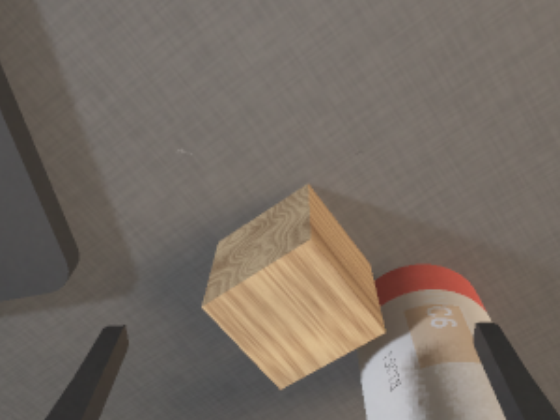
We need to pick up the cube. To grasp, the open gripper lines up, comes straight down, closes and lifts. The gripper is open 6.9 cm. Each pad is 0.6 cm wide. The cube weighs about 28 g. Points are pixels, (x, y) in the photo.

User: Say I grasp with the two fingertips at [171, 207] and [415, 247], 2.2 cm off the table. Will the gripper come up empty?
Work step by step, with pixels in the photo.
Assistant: Way in: clear.
The fingers overlap it by 1.4 cm from their tips.
They only catch its edge, so the first finger pushes it aside.
Answer: Yes
